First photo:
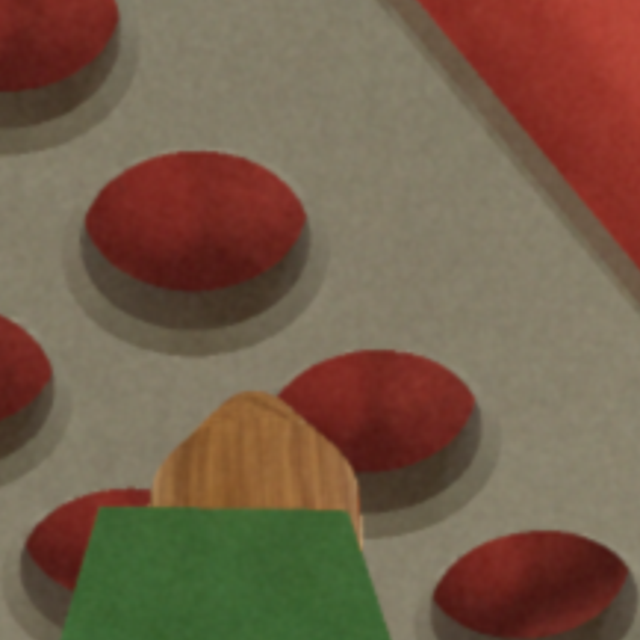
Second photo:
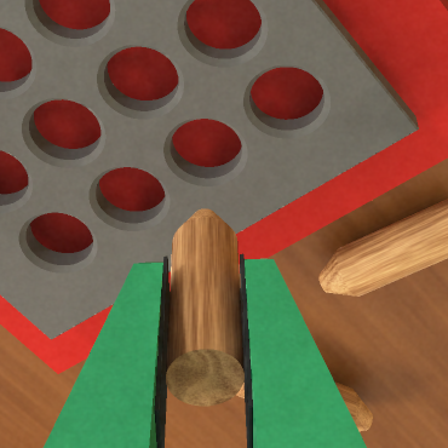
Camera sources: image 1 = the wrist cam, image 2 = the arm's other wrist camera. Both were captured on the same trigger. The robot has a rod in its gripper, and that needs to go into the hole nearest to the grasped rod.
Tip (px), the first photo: [252, 421]
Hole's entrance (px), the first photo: [195, 254]
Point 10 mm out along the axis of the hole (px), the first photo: [197, 365]
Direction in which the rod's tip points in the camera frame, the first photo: [-0.04, -0.41, 0.91]
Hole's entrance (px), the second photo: [205, 152]
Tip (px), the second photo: [204, 218]
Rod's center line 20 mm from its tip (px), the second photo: [205, 297]
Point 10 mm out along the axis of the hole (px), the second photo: [201, 184]
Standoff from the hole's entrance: 16 mm
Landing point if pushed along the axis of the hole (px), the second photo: [211, 165]
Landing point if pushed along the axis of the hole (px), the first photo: [246, 240]
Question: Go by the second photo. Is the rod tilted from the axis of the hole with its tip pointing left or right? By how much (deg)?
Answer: 5° left
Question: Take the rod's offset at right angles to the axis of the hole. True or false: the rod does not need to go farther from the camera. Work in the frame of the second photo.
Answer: True
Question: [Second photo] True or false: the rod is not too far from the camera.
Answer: False
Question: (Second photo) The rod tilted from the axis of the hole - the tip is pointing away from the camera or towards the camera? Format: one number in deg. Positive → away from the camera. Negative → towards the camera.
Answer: 2
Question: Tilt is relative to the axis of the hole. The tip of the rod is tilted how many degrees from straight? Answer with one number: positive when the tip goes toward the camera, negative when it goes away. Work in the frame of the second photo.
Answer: -2°
